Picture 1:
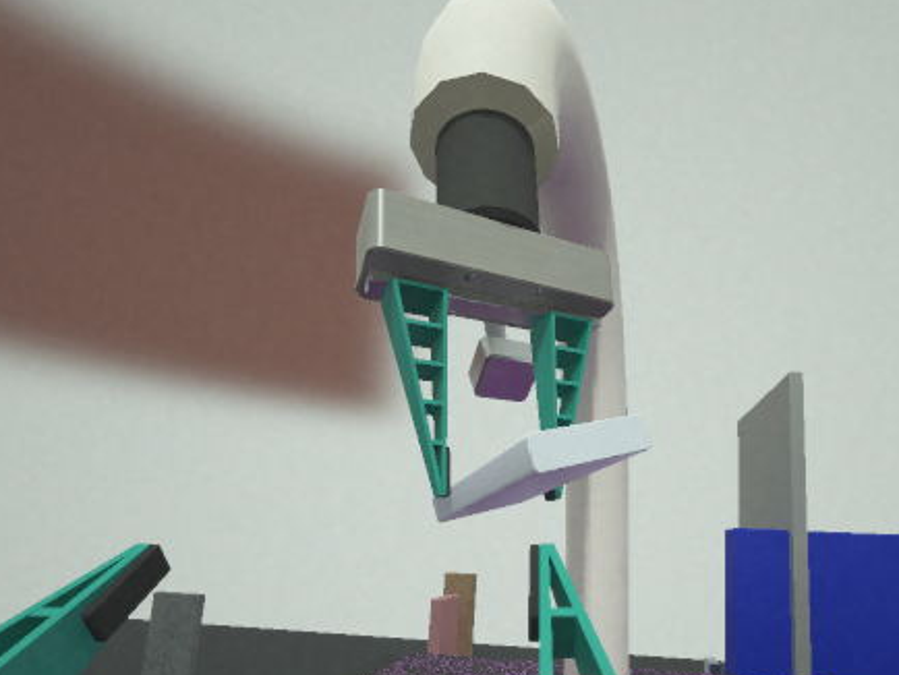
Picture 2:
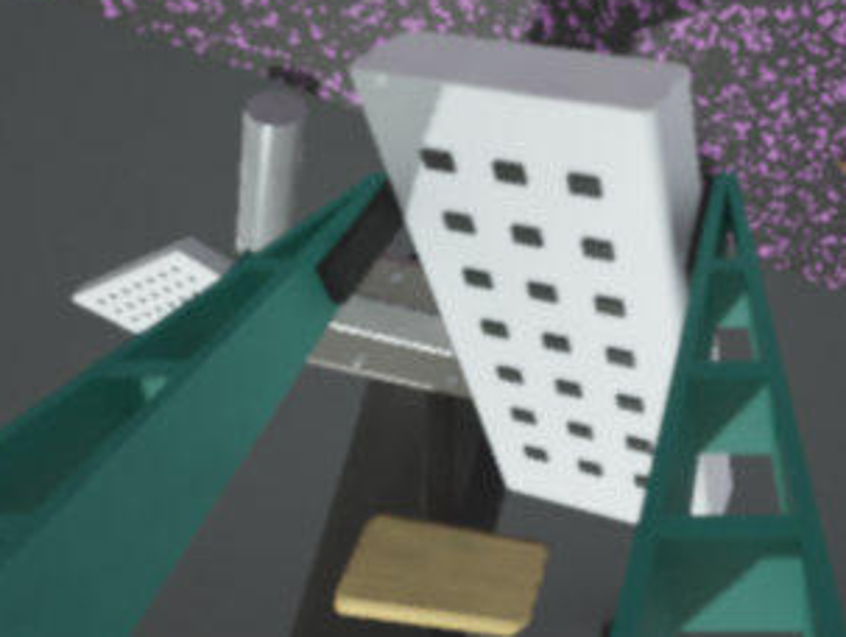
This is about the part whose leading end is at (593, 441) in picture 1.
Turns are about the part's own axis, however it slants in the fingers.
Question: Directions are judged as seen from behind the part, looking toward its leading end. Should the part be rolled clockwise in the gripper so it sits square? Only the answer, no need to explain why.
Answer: no
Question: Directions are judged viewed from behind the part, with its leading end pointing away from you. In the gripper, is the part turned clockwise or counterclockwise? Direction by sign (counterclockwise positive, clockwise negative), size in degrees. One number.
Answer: -14
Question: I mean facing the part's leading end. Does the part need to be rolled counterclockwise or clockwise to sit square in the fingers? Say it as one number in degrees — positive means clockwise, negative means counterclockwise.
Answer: 14
